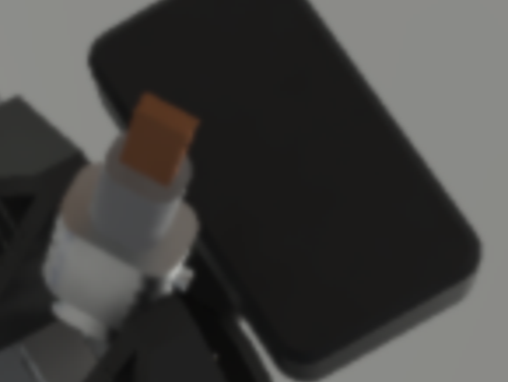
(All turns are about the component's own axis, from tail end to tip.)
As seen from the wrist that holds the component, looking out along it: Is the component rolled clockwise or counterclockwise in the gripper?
clockwise

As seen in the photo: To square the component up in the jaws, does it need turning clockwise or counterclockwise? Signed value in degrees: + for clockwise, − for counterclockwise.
30

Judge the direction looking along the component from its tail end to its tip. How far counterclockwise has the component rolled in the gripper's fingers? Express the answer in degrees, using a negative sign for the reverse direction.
-30
